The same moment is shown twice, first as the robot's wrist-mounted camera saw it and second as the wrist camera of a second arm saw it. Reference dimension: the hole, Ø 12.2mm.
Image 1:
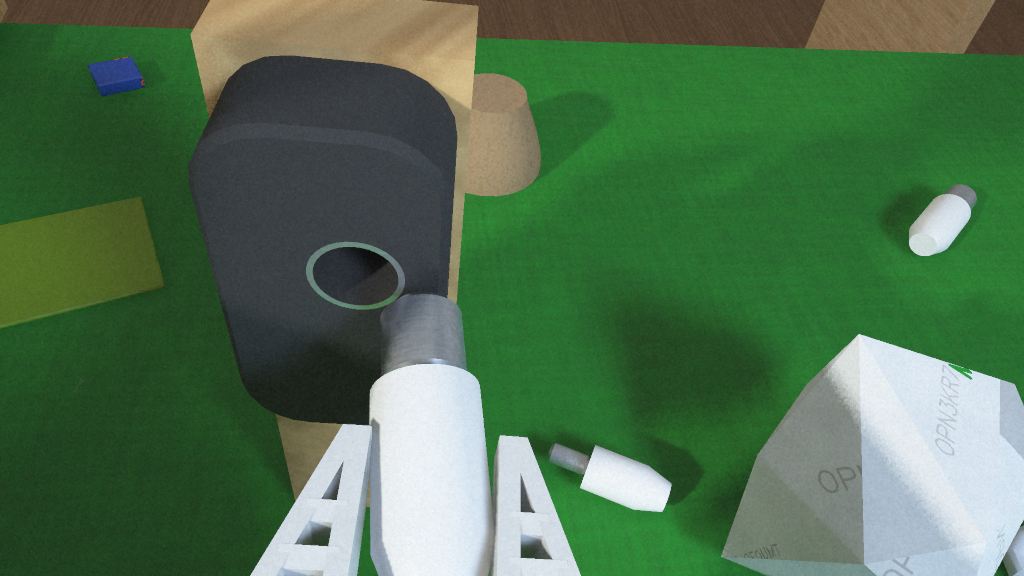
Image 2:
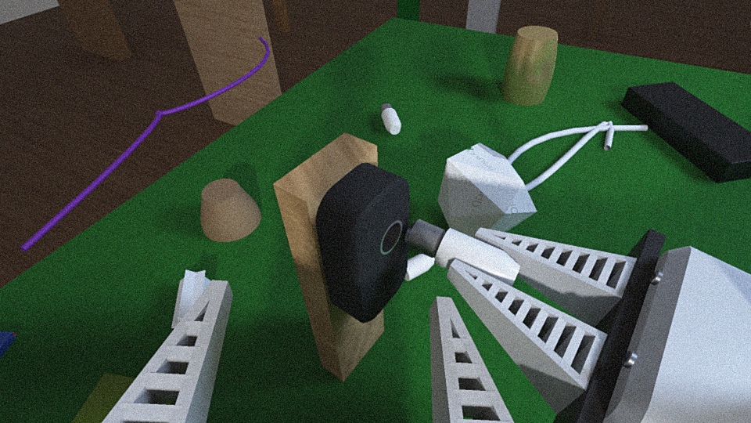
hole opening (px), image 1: (355, 277)
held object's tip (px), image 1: (420, 308)
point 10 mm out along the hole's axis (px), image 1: (345, 330)
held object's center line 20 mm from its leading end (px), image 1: (427, 432)
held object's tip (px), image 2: (409, 231)
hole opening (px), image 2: (391, 237)
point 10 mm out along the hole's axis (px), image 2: (414, 249)
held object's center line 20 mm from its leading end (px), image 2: (457, 252)
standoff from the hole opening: 1.9 mm
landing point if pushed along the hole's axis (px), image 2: (405, 229)
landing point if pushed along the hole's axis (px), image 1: (421, 298)
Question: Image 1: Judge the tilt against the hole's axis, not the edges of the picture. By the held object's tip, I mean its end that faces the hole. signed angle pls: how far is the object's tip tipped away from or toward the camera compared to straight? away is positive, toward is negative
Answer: -4.6°
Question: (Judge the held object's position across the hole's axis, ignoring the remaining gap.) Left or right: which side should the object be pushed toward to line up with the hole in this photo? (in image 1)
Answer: left
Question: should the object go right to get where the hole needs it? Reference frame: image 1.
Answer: no
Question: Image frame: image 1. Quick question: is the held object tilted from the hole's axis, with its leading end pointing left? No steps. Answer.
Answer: yes
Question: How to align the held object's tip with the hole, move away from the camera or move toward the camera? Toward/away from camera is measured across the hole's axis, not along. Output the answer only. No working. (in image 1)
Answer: toward
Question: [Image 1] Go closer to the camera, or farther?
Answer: Closer.
